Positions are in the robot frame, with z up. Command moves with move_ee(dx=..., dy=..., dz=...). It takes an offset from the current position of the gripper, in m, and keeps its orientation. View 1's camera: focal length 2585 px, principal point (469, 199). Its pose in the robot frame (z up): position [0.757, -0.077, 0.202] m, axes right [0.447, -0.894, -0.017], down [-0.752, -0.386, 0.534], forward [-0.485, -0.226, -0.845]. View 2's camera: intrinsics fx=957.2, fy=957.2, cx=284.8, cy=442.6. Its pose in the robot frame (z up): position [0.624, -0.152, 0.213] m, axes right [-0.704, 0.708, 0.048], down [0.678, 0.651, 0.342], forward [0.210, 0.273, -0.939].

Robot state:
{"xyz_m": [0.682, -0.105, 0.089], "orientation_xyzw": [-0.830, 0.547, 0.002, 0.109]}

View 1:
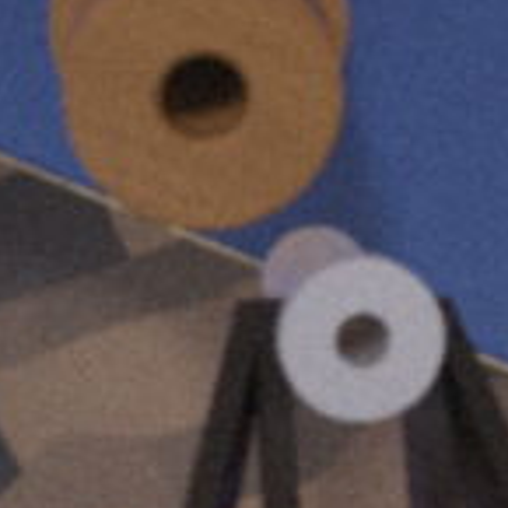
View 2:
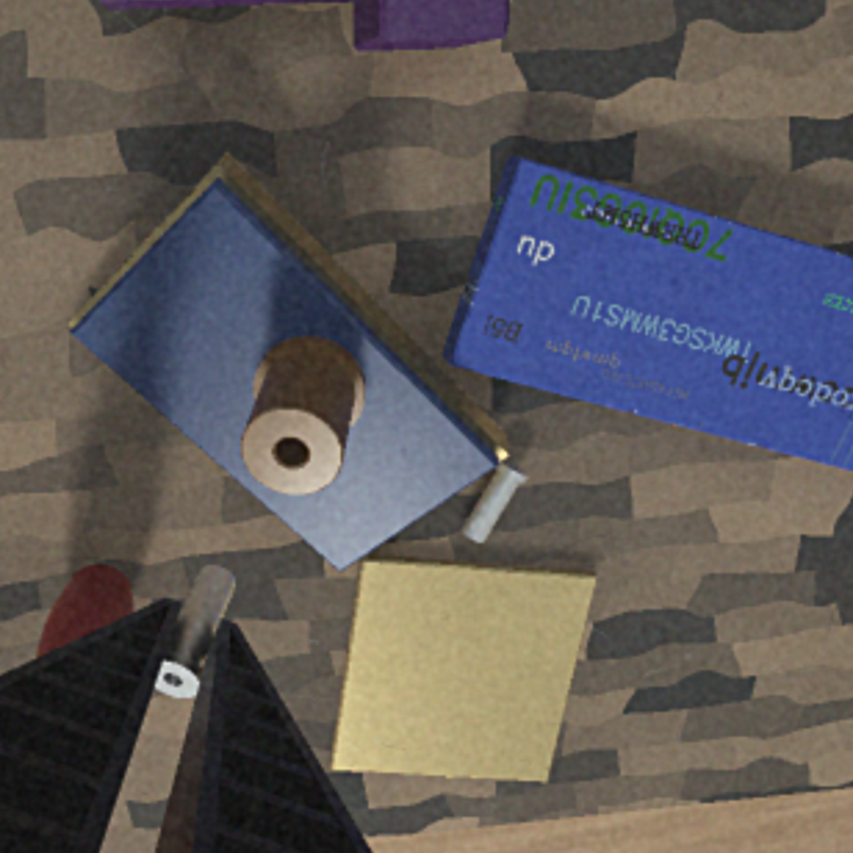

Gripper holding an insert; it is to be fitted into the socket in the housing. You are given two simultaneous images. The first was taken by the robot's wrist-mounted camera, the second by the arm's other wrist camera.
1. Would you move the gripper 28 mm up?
move_ee(dx=0.000, dy=0.000, dz=0.028)

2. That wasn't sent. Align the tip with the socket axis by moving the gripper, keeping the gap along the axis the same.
move_ee(dx=-0.002, dy=0.005, dz=0.001)
